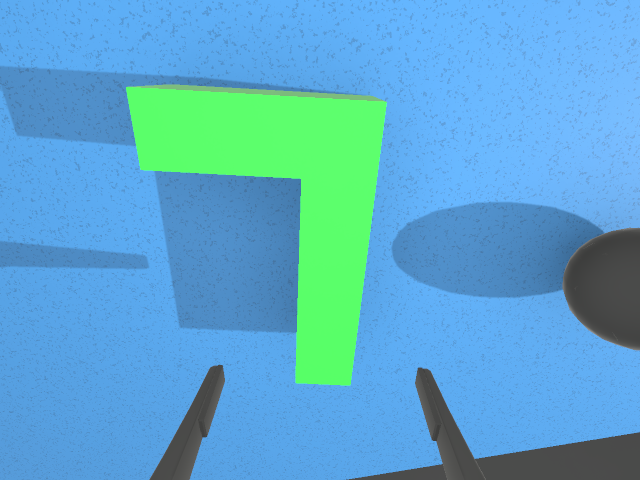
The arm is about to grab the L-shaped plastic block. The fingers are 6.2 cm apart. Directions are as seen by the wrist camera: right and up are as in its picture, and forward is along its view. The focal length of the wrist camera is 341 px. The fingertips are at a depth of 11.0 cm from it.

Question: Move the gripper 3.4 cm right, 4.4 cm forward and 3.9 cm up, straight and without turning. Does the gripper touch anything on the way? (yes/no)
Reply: yes
